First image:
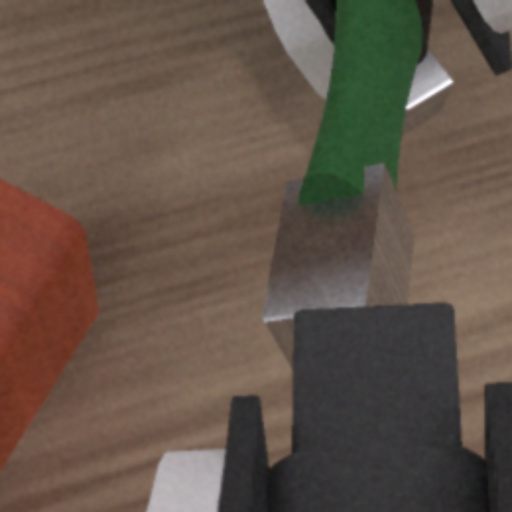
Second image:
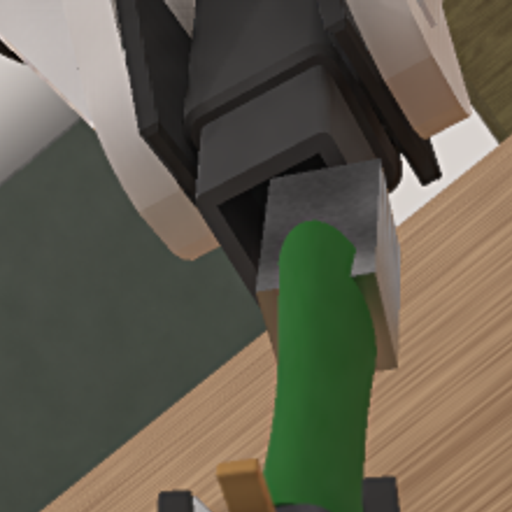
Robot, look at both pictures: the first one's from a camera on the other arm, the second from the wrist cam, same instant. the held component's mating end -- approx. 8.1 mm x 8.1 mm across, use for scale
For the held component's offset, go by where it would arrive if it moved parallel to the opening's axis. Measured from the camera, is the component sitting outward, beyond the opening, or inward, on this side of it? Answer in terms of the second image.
Inward

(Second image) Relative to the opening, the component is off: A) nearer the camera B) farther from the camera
A

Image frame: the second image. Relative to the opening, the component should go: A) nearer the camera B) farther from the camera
B

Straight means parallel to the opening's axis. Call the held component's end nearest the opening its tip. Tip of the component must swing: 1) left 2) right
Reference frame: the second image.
1

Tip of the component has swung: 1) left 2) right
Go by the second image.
2

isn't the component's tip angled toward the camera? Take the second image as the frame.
yes

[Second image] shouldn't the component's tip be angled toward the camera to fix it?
no

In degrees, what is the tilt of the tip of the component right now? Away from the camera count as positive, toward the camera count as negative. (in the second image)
-6°

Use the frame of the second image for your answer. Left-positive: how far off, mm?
-3.1 mm

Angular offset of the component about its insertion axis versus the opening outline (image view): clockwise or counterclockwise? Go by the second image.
clockwise

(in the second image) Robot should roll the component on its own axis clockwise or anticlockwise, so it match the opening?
anticlockwise

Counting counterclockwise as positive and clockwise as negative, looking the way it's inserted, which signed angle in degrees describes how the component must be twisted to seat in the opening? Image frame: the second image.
15°
